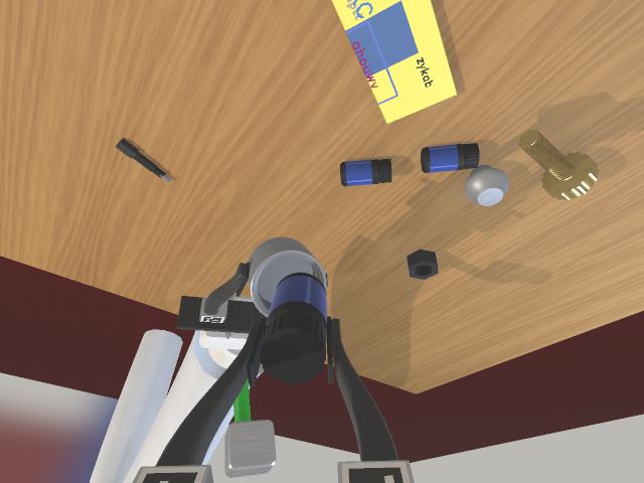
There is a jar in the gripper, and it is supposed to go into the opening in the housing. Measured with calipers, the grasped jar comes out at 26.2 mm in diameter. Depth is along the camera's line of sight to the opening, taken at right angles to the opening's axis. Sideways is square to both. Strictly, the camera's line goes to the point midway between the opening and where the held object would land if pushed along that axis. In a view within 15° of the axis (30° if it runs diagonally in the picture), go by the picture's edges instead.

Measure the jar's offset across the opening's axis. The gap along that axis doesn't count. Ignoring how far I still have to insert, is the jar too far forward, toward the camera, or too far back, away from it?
It's too far back.

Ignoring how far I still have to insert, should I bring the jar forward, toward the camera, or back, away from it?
I should bring it forward.

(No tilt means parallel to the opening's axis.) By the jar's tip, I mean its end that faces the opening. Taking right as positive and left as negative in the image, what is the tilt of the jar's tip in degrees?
16°

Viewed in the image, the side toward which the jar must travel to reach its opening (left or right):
Left
